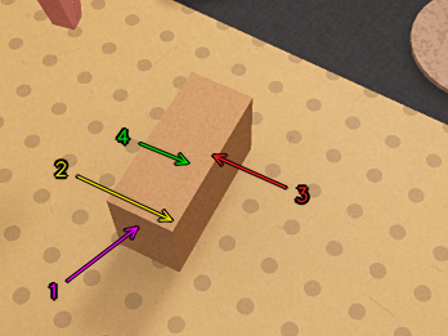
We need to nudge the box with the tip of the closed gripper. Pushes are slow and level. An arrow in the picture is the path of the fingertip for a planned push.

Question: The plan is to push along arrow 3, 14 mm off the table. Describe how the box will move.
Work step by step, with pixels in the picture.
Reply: The push goes from (285, 187) to (214, 155).
In the picture, it goes mostly left.
The center of mass is at (185, 172). Projected to the push's height, it's at (187, 183).
The push's line passes above the center of mass.
Pushing left, above the center of mass, turns it counterclockwise.
Answer: It slides, and turns counterclockwise by about 20° (seen from above).
